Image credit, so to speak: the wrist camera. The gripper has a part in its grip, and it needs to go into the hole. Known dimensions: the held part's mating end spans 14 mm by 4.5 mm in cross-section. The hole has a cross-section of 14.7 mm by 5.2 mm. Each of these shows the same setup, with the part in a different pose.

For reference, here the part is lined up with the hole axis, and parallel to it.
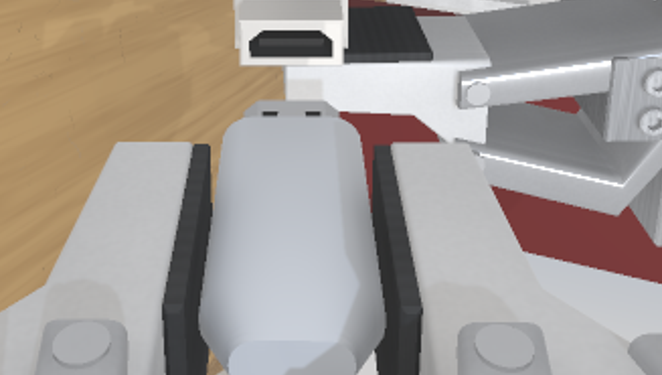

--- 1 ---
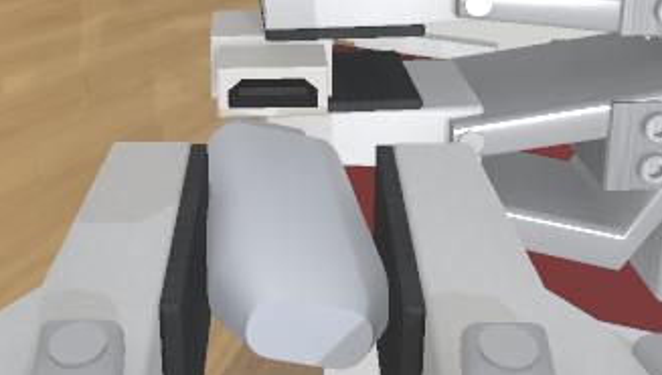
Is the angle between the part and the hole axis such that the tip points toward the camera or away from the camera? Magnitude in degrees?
Away, 5°

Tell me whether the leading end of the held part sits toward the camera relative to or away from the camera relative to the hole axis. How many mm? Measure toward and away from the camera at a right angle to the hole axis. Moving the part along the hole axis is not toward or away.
Away, 1 mm

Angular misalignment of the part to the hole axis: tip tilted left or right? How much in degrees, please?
Left, 4°

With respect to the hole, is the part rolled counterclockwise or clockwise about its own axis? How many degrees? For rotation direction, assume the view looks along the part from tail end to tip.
Clockwise, 15°

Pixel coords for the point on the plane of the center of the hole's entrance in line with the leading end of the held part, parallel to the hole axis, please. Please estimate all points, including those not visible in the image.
(265, 99)
